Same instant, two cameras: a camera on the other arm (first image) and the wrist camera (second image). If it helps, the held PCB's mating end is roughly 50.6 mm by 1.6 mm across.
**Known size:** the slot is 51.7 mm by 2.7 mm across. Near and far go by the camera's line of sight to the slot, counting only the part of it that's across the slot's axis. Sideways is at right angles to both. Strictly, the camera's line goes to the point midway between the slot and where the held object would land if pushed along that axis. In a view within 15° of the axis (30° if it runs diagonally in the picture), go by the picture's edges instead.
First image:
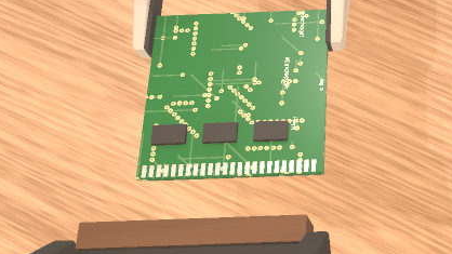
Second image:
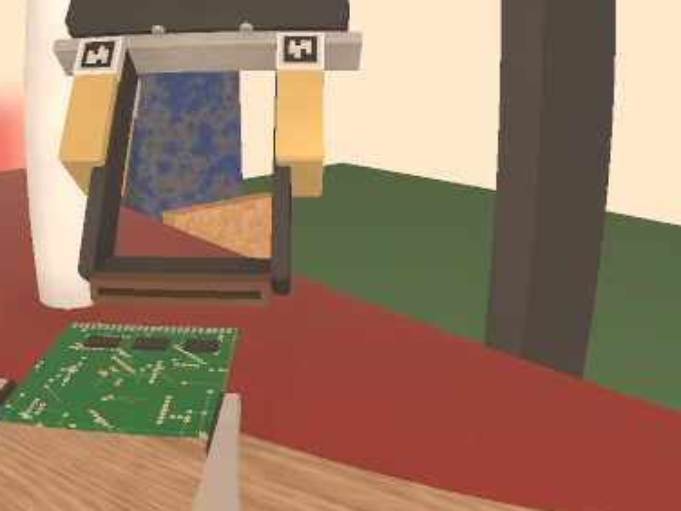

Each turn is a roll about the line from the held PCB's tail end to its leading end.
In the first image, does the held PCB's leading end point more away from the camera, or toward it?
toward

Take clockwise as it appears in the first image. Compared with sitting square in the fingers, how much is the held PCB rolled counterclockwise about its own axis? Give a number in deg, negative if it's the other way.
0
